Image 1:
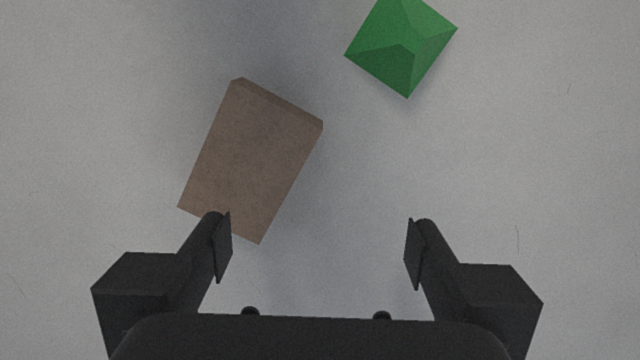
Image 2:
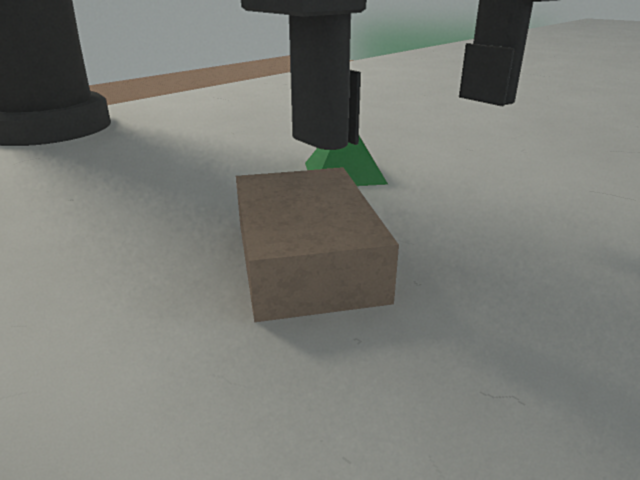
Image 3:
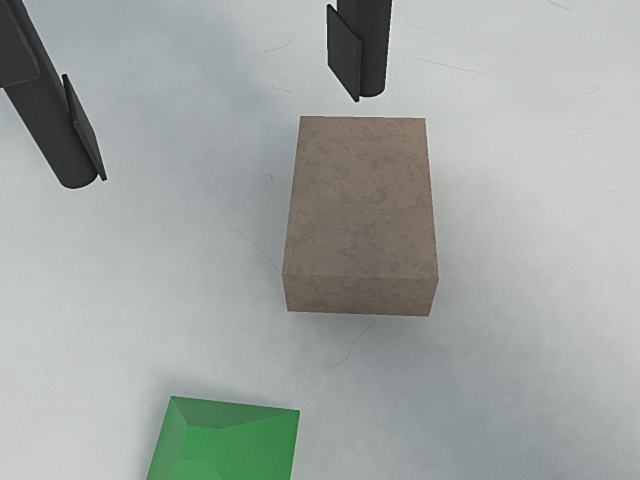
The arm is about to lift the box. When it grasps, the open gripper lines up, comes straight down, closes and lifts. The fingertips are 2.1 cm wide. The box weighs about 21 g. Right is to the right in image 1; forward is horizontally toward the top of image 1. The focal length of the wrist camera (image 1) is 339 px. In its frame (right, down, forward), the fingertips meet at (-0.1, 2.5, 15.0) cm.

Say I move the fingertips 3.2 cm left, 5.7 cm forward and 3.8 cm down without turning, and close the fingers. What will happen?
It slips out as the fingers close.

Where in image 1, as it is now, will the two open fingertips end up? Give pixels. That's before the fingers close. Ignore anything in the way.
(175, 91) and (332, 96)

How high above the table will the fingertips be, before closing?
1.6 cm

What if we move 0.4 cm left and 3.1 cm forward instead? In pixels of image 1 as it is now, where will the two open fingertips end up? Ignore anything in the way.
(214, 167) and (401, 173)

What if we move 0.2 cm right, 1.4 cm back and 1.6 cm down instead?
(246, 240) and (399, 245)

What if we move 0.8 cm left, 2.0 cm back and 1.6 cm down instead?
(227, 251) and (379, 256)

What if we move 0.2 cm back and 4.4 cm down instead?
(252, 196) and (388, 200)

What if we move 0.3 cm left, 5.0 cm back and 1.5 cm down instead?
(242, 299) and (385, 304)

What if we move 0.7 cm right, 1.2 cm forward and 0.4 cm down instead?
(247, 205) and (422, 210)
